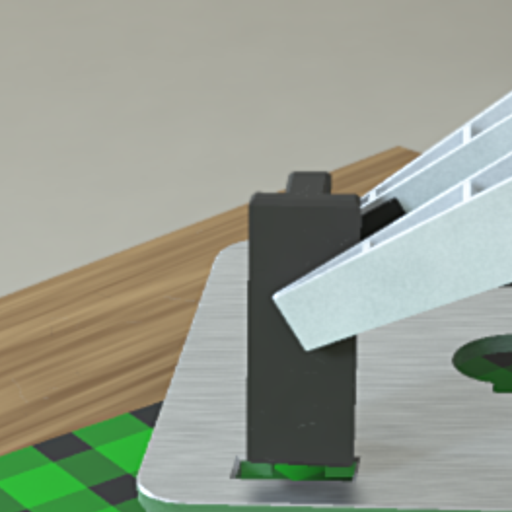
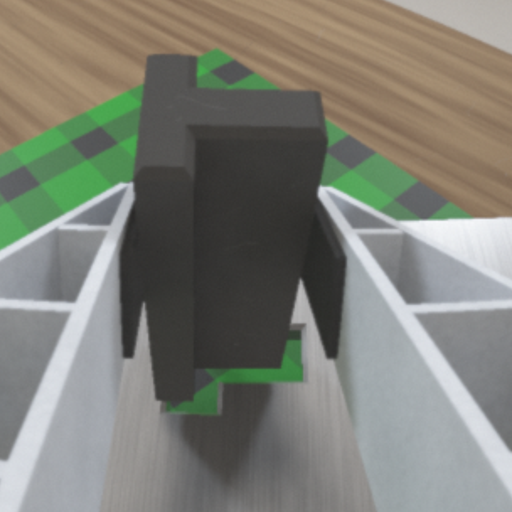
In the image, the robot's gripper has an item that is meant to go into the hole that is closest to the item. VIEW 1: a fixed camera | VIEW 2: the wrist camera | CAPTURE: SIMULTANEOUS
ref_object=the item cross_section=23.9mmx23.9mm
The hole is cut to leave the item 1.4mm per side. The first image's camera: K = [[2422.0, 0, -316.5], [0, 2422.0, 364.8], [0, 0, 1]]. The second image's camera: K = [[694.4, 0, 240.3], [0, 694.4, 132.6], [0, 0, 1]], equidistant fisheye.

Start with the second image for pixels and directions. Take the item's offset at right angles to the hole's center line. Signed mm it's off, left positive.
3 mm
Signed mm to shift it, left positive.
-3 mm
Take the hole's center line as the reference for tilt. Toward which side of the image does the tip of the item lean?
Left
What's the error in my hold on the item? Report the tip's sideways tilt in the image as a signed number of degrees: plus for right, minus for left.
-4.8°
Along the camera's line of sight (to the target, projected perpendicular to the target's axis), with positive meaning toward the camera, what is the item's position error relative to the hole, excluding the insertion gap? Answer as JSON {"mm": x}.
{"mm": 1}
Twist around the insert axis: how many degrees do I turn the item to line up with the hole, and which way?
3.2°, clockwise
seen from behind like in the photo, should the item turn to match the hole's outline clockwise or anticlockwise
clockwise
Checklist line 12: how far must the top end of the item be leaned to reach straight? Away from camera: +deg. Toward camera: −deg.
4.1°
